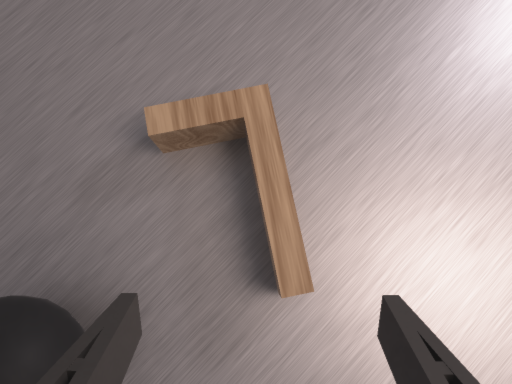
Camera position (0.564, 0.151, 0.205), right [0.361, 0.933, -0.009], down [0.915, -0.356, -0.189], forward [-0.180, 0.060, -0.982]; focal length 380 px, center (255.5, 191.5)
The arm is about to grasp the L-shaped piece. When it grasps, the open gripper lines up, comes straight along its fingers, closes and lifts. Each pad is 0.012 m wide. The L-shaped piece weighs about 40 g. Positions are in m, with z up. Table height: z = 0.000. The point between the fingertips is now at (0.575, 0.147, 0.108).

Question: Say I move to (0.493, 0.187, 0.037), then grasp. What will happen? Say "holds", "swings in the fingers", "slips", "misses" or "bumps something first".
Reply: misses

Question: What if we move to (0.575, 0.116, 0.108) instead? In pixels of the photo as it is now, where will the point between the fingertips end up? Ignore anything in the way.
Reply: (137, 363)

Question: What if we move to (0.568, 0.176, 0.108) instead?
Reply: (356, 243)
